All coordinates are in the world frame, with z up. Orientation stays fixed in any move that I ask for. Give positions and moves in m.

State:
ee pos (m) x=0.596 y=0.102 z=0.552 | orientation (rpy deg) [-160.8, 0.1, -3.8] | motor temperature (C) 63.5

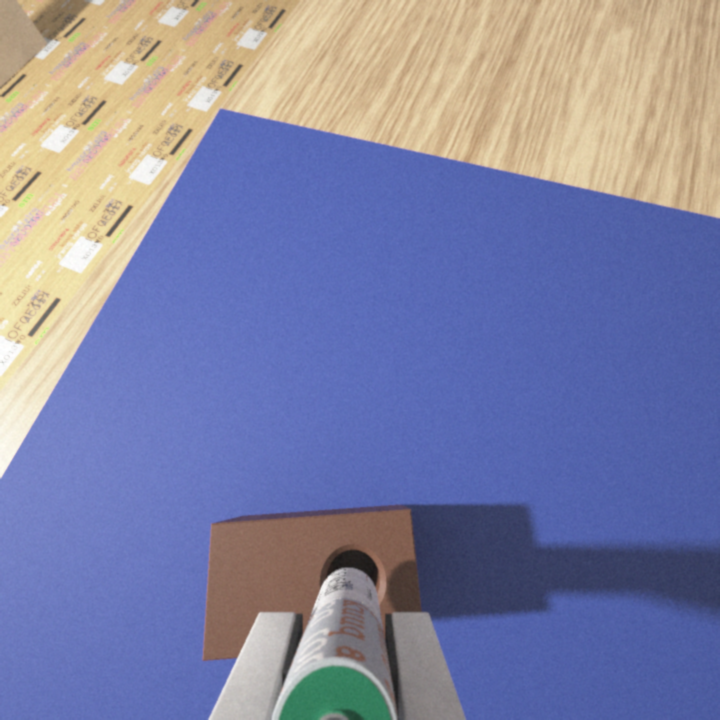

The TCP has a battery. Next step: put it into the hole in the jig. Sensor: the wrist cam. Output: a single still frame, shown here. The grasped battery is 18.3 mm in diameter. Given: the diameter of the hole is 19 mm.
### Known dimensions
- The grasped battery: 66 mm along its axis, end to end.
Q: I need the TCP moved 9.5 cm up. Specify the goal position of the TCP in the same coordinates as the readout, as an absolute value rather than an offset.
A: x=0.596 y=0.102 z=0.647
